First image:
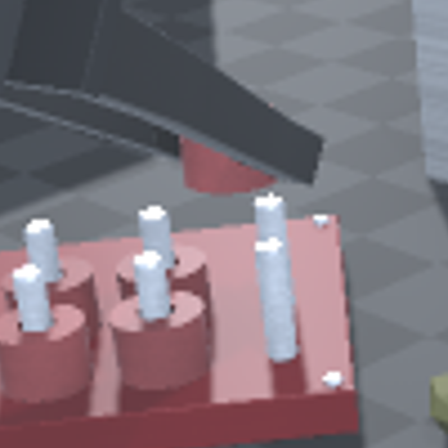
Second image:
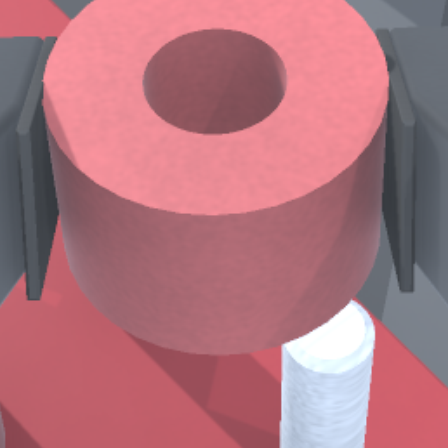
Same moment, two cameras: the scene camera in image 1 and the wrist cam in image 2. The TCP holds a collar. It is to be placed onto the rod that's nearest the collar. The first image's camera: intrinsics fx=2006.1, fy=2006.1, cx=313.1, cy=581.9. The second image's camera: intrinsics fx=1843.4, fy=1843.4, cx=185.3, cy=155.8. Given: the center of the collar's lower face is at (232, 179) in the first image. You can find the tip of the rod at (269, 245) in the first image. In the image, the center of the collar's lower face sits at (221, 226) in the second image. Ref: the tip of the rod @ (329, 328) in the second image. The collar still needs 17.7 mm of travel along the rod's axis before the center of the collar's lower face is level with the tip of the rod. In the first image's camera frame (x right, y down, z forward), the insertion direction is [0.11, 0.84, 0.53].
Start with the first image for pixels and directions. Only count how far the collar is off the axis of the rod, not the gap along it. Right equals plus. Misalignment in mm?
-7 mm

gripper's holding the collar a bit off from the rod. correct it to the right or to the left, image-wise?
to the right

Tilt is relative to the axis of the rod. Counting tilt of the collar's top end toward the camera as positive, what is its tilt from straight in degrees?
-4.1°

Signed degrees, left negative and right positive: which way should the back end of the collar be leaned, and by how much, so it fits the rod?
-2.7°

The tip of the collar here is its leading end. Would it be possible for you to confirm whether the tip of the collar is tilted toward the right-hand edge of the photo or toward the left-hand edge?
It is tilted toward the left-hand edge.

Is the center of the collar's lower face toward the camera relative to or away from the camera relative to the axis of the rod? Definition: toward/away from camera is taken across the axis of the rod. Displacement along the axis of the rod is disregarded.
Away

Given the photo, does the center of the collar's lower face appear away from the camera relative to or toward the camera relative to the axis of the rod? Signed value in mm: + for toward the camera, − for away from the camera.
-6

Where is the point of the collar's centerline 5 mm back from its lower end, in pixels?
(231, 161)

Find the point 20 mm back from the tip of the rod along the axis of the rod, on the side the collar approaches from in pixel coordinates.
(260, 175)

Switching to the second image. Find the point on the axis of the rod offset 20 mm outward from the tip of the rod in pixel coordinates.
(336, 204)

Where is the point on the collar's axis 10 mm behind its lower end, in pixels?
(218, 148)

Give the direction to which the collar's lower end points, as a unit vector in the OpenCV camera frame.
[0.04, 0.65, 0.76]

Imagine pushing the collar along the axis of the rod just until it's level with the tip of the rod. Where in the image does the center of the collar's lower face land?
(224, 333)

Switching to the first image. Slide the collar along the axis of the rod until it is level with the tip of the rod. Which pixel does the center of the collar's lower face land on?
(241, 240)
